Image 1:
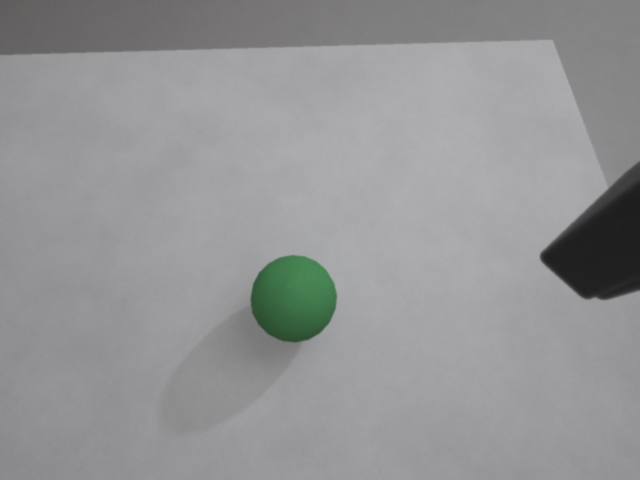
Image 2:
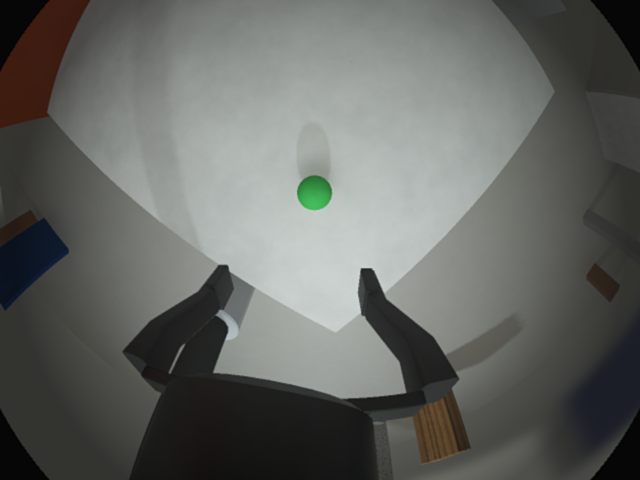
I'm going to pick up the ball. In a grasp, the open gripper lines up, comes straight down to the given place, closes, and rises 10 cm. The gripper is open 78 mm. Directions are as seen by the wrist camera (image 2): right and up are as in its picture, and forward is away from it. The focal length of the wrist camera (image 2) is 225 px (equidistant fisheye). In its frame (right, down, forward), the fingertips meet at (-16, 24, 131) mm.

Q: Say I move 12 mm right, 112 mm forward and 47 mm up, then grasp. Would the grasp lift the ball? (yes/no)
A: no

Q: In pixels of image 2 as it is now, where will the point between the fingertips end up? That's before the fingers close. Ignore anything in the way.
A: (316, 218)

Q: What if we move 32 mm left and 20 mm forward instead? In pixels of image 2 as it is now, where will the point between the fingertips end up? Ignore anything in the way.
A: (251, 274)

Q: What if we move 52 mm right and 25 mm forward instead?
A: (371, 273)

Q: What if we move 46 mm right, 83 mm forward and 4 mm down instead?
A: (351, 268)

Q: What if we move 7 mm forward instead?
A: (294, 278)
